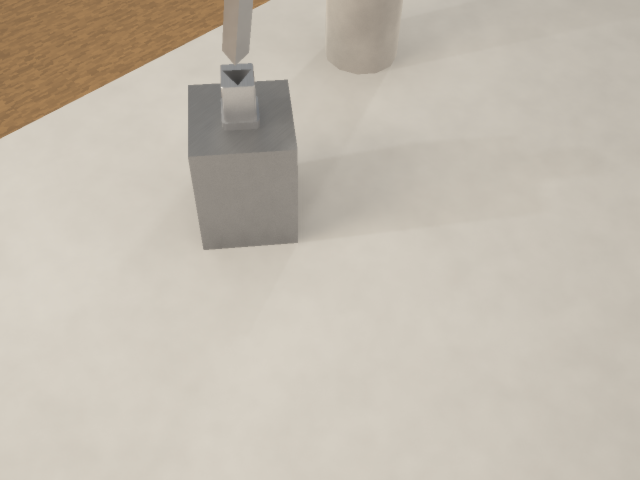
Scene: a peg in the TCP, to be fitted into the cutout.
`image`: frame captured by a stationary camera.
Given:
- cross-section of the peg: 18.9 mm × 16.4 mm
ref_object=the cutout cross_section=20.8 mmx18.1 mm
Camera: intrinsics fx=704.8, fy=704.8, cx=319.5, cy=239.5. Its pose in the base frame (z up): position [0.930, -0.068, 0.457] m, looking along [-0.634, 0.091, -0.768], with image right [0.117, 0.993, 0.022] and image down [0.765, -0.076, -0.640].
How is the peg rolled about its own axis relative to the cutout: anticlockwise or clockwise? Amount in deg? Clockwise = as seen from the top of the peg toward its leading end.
Clockwise, 3 degrees

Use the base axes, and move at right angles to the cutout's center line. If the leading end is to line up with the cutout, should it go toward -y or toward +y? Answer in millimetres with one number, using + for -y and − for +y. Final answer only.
0

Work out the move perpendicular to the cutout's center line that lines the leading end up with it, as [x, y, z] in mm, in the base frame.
[-2.0, 0.2, 0.0]

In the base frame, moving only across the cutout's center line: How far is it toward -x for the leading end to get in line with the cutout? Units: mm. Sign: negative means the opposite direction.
+2

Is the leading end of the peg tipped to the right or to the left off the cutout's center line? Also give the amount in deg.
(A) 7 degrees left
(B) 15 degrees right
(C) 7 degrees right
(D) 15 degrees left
A

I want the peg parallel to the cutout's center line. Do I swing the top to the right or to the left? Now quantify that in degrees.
Left, 7 degrees

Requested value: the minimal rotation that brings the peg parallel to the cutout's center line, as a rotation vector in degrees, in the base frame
[7, 0, 0]

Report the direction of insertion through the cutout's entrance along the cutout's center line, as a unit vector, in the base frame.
[0.00, 0.00, -1.00]

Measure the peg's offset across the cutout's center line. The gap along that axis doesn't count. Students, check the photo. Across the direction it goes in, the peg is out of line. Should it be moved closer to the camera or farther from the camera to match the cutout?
Farther

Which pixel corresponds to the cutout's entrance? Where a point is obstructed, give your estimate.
(237, 75)

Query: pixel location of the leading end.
(235, 56)

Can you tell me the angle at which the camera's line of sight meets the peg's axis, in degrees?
54 degrees

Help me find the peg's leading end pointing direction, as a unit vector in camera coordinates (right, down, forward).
[-0.14, 0.64, 0.75]

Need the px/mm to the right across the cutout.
1.4

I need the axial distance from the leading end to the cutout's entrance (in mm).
17 mm

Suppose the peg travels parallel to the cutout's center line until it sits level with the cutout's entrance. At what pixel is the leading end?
(237, 76)
